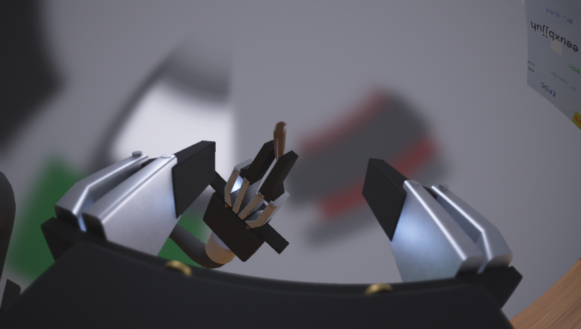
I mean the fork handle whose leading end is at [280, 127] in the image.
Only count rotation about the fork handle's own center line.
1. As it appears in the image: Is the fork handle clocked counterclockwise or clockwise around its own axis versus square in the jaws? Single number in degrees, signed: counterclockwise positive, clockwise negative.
29.2
